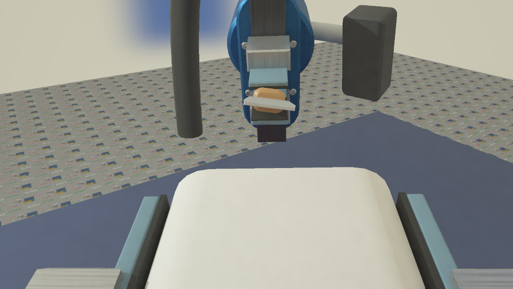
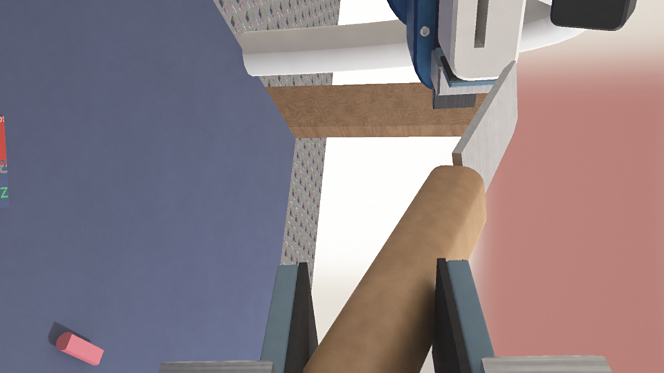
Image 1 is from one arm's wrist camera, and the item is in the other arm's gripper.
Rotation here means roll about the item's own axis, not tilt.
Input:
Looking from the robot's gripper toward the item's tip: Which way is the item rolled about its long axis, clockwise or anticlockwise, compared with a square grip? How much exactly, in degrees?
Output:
9° anticlockwise
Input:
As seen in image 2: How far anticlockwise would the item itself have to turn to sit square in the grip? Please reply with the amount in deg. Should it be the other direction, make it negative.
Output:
-9
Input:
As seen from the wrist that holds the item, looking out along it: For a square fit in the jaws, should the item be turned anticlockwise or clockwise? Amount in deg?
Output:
9° clockwise
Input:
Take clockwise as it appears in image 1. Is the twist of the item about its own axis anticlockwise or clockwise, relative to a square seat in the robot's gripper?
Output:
clockwise
